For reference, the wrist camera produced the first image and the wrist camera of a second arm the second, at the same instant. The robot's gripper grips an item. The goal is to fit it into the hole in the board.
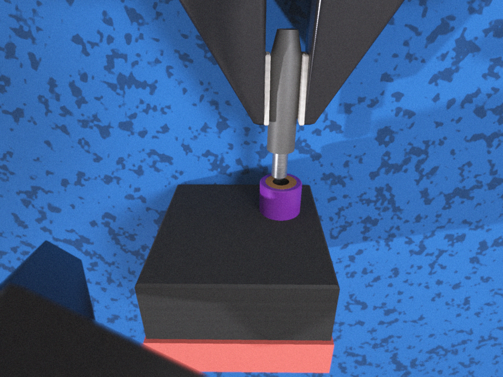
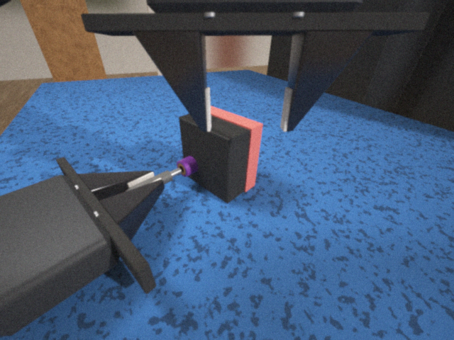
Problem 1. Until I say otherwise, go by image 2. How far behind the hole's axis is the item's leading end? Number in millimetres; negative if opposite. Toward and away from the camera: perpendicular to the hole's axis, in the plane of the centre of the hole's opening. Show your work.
Image 2: leading end at (180, 170), hole at (181, 169)
Image 1: leading end at (279, 177), hole at (280, 181)
Let g be the gap along the axis, d the offset away from image 2's camera, and s the offset downward in image 2
s ≈ 0.4 mm
In image 2 it looks 1.4 mm out along the axis: 0.89 g + 0.45 d = 1.4
In image 1 it looks -0.8 mm across the axis (right is positive): 0.72 d - 0.7 s = -0.8
Solving: g = 1.9 mm, d = -0.7 mm
Final answer: -0.7
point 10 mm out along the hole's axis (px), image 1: (282, 156)
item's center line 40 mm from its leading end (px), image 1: (285, 60)
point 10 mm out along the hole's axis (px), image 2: (172, 174)
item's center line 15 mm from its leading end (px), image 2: (165, 177)
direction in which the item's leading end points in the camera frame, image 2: [0.69, -0.40, 0.60]
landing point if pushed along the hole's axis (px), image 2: (182, 169)
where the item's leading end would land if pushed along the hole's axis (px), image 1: (278, 181)
